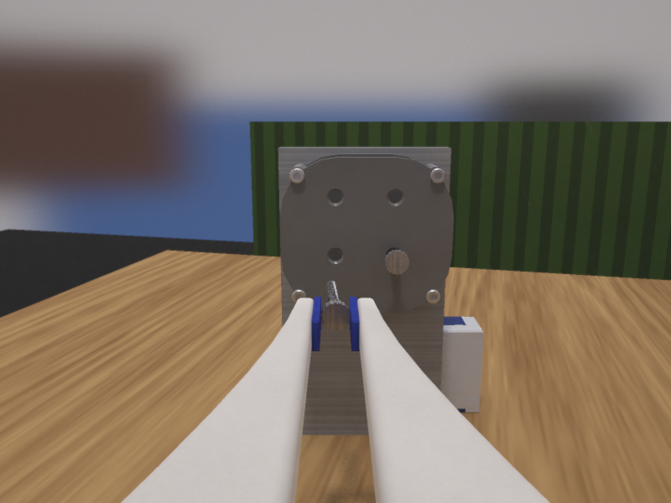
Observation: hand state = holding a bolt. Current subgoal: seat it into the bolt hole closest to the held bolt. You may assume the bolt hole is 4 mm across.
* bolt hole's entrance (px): (335, 255)
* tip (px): (331, 285)
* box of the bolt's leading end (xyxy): [326, 280, 336, 290]
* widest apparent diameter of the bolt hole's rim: 13 px
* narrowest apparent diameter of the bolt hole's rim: 12 px
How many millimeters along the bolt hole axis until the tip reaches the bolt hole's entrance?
Unclear when looking along the axis: roughly 6 to 25 mm. A look from the side would settle it.
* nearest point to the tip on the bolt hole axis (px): (335, 268)
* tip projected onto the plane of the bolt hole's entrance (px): (331, 271)
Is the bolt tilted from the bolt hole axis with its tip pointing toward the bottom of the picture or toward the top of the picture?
up
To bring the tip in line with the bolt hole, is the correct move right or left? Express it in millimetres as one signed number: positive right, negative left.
1.1
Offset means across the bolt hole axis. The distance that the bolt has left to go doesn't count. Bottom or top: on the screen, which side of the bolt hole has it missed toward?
bottom
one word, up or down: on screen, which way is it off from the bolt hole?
down
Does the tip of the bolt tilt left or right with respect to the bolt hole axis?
left
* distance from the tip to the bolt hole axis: 5.1 mm
